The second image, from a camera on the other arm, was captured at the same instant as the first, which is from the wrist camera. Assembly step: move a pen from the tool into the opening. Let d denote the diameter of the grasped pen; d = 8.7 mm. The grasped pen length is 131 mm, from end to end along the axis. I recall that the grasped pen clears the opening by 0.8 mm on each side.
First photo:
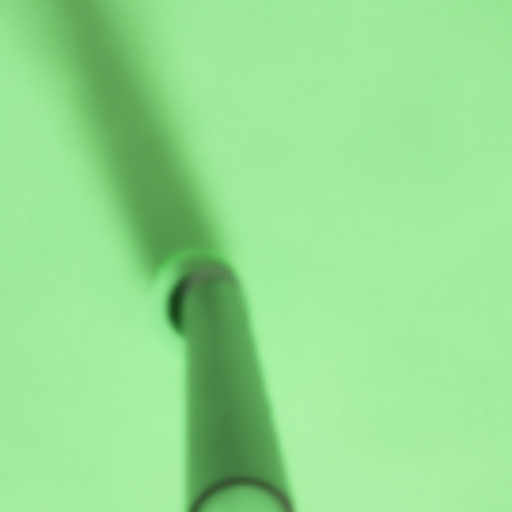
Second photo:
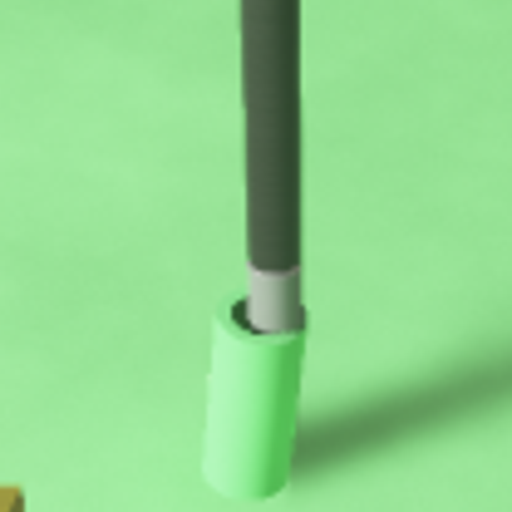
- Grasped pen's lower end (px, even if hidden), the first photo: [213, 294]
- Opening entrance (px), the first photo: [200, 307]
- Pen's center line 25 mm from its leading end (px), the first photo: [217, 325]
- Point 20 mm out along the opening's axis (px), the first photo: [201, 318]
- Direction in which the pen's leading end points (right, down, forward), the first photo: [0.03, -0.25, 0.97]
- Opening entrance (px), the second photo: [262, 314]
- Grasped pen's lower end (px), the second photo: [276, 320]
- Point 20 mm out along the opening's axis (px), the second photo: [272, 215]
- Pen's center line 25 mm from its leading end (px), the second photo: [273, 195]
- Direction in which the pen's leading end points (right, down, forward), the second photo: [0.04, 0.74, 0.67]
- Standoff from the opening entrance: 0 mm
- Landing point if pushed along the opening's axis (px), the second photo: [275, 322]
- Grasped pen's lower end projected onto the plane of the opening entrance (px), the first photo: [213, 294]
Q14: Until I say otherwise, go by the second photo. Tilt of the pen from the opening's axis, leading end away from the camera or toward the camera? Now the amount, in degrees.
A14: 1° away
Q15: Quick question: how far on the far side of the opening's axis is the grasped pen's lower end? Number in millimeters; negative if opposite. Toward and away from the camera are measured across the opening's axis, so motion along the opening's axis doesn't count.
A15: -2
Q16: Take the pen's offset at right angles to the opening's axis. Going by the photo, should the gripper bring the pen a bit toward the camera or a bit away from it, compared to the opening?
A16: A bit away from the camera, 2 mm.
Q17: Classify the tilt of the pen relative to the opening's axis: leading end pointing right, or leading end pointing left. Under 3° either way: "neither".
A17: Right
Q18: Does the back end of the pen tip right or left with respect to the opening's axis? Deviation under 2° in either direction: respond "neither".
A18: Left
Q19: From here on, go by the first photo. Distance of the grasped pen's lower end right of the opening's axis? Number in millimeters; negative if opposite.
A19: 2
